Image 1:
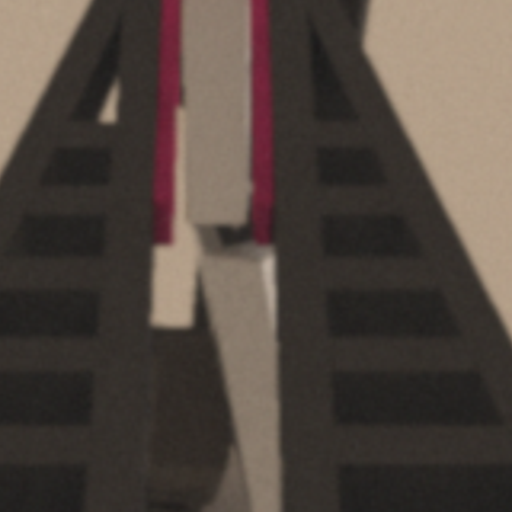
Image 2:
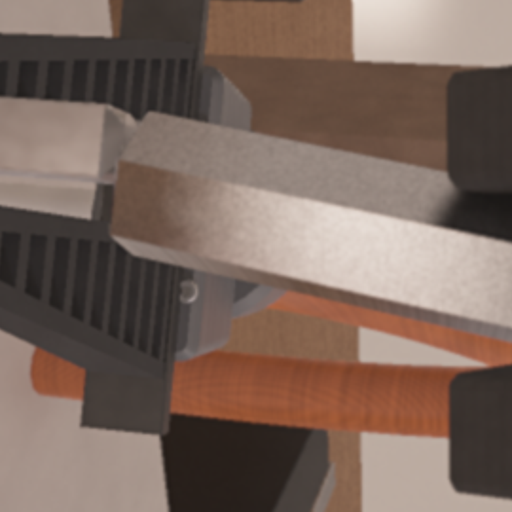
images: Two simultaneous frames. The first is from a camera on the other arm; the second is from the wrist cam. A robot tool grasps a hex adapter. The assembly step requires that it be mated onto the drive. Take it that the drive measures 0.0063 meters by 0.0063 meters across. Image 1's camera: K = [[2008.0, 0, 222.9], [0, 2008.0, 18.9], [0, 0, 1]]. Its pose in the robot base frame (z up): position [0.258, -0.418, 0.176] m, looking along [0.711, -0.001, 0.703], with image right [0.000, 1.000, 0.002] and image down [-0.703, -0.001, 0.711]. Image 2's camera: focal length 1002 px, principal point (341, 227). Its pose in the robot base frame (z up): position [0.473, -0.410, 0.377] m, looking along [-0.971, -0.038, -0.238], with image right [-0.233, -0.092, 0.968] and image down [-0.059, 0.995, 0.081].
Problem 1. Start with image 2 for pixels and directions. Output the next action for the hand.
Tilt the hex adapter's tail end 7.3° toward the top of the picture, pivoting on its leading end. Twist it 13.4° anticlockwise, as seen from its tail end. Shift the hex adapter 3 mm toward the top of the picture. Then slide it straight on.
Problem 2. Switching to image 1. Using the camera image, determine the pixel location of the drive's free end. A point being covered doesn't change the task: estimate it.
(216, 211)
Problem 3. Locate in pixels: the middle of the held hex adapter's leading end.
(246, 218)
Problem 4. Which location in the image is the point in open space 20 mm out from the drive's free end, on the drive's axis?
(216, 338)
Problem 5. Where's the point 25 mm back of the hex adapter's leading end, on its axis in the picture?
(273, 372)
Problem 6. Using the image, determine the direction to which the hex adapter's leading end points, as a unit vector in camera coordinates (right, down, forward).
[-0.13, -0.76, -0.64]
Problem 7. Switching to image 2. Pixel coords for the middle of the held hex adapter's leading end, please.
(138, 183)
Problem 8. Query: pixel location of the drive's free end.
(130, 147)
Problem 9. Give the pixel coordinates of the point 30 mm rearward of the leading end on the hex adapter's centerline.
(479, 258)
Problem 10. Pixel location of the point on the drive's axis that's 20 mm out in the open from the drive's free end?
(357, 163)
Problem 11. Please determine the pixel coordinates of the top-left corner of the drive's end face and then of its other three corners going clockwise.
(122, 112), (143, 122), (138, 179), (116, 173)
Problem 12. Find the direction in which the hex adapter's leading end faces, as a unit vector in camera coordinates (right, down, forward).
[-0.96, -0.21, 0.16]
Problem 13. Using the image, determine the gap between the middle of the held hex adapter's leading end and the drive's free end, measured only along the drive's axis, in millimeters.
1 mm
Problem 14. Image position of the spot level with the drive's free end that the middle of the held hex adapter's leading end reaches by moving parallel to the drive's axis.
(126, 183)
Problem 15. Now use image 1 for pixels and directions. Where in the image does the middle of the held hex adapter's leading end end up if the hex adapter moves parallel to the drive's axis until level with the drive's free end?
(246, 211)
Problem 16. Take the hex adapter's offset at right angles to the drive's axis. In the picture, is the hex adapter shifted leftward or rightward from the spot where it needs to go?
It's shifted rightward.
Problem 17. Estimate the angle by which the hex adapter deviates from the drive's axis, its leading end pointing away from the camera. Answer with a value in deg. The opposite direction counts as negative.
-0.1
